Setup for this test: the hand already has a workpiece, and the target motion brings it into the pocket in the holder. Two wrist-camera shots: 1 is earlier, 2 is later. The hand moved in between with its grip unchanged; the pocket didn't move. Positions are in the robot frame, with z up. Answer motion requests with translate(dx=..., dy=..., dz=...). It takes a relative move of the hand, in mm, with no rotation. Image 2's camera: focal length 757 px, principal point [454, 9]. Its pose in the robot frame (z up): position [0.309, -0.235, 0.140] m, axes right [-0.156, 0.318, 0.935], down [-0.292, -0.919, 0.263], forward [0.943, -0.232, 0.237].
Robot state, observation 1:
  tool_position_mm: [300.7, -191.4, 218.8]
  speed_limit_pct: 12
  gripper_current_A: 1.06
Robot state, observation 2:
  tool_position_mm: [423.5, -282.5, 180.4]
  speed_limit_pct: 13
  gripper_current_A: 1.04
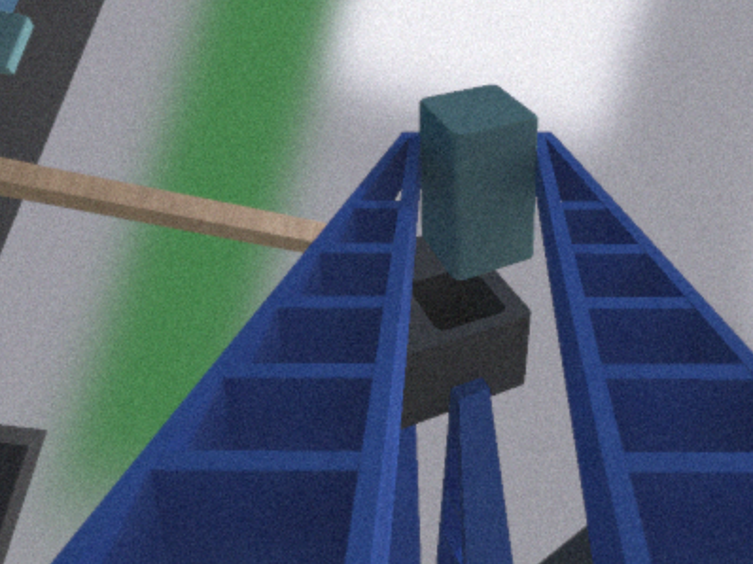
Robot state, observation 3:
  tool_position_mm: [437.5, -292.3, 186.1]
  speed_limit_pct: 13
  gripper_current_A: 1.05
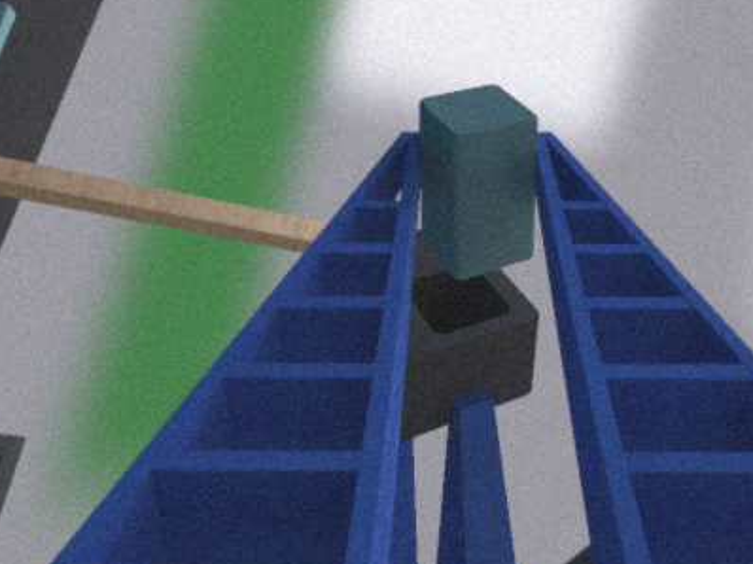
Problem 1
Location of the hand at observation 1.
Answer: [300.7, -191.4, 218.8]
